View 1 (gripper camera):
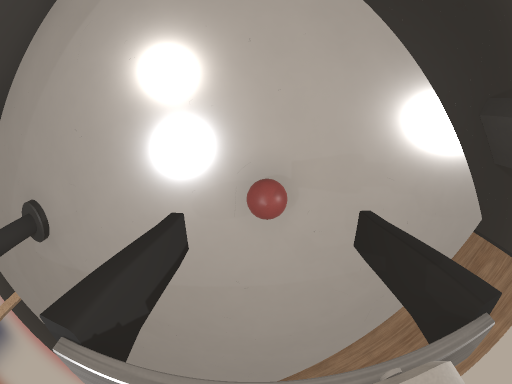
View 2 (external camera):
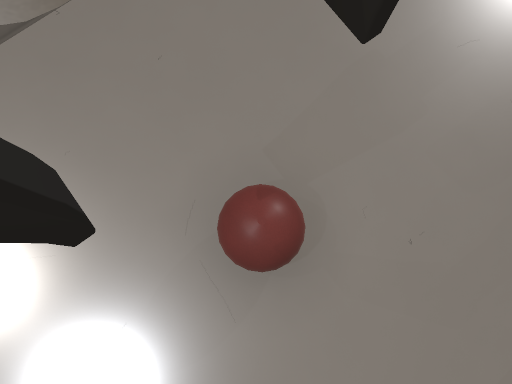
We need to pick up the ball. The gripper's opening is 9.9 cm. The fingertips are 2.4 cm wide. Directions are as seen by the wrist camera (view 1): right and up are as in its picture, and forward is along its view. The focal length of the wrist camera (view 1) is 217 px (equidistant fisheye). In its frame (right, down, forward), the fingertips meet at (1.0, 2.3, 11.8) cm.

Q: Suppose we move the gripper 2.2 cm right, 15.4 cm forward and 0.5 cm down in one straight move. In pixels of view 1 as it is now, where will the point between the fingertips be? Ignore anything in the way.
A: (281, 213)

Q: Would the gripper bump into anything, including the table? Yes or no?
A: No

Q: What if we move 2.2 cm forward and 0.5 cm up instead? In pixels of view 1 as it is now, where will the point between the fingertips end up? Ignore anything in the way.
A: (271, 219)

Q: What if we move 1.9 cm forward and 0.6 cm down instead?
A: (271, 236)

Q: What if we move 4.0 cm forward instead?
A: (269, 222)

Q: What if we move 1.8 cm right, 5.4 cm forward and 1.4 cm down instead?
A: (290, 236)

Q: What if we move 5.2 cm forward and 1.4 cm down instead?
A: (268, 238)

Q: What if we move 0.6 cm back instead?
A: (274, 235)

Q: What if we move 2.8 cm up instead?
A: (274, 181)
